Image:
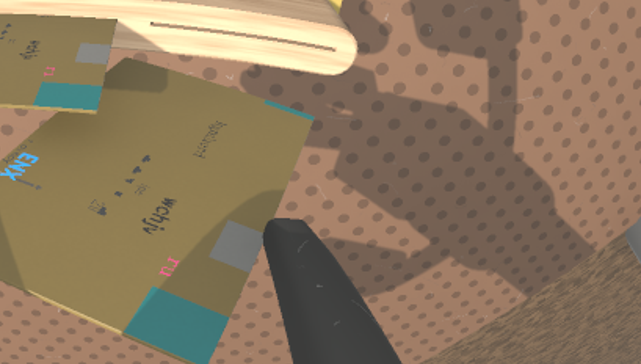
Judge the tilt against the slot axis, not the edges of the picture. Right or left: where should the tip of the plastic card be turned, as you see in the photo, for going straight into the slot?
left
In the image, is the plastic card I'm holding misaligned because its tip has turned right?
Yes
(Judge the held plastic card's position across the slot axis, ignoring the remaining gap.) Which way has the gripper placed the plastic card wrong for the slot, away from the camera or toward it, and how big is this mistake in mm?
Away from the camera, 5.7 mm.
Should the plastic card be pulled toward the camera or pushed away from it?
pulled
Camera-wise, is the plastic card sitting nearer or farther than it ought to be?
farther
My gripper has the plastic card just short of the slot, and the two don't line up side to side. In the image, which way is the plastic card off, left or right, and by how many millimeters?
Left, 10.6 mm
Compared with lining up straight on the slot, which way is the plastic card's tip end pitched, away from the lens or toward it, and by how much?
Away from the lens, 9°
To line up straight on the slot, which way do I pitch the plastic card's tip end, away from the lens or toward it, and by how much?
Toward the lens, 9°
